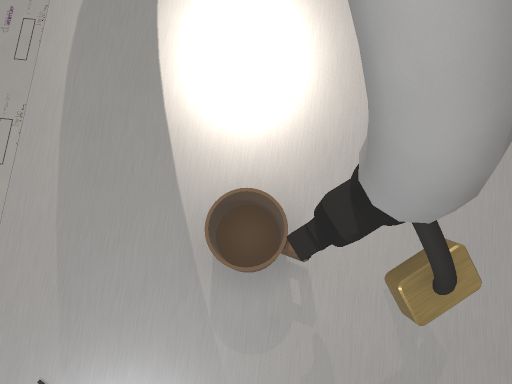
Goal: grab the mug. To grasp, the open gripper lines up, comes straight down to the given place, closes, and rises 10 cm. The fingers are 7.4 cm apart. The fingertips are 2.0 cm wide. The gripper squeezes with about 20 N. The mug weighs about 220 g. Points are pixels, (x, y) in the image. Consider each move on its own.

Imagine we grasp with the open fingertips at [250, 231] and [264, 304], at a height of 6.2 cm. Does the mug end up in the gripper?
Yes

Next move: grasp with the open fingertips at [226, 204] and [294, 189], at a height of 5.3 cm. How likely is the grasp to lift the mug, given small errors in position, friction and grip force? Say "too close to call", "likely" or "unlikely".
unlikely

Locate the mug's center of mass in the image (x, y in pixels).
[252, 235]

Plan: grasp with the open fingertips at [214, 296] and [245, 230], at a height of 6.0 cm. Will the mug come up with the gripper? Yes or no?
Yes

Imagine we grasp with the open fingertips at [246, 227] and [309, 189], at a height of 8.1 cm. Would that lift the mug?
Yes

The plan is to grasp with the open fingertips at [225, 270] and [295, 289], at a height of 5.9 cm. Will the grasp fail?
Yes

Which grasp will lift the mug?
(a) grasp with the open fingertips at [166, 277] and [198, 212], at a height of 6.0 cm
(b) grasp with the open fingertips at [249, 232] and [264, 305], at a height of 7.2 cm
(b)

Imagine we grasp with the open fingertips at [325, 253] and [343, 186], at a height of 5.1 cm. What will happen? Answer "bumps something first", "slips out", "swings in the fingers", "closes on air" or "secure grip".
closes on air
